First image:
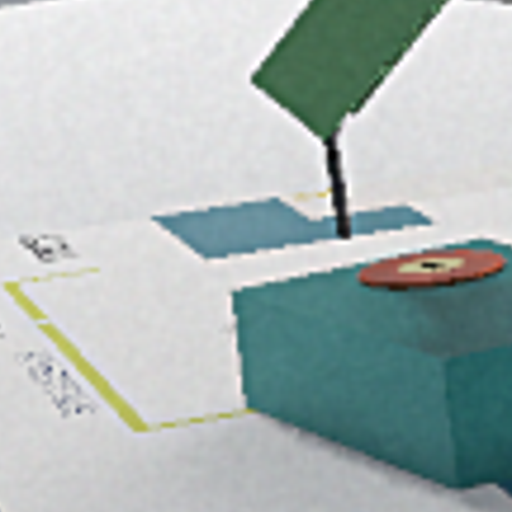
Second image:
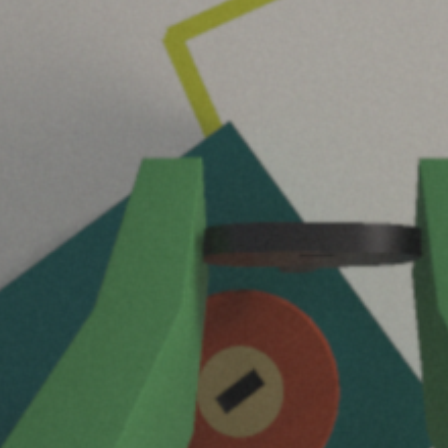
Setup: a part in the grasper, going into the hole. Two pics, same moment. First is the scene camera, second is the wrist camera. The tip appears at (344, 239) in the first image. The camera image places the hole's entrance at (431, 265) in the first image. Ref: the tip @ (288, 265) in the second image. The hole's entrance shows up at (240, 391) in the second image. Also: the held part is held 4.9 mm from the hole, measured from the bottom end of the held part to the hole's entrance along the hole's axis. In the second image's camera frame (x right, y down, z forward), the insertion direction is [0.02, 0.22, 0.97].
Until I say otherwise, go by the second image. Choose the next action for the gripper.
Tilt the part's back end 7° left and 3° toward the bottom of the picture, pivoting on its tip. Roll it 37° counterclockwise, as seen from its back end. Shift the part 7 mm left and 17 mm toward the bottom of the picture. Then slide it straight in.
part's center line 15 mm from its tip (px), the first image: (333, 162)
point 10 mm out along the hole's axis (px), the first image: (425, 213)
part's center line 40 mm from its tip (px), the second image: (316, 240)
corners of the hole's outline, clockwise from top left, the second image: (214, 398), (254, 367), (265, 384), (226, 415)
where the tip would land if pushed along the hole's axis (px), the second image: (290, 265)
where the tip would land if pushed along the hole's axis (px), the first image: (347, 264)
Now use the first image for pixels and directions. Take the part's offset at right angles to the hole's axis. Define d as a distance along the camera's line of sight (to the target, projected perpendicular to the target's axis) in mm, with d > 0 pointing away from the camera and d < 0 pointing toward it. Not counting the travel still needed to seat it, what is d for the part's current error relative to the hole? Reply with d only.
10
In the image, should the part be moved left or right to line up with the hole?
Right
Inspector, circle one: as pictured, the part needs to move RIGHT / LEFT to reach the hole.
Right
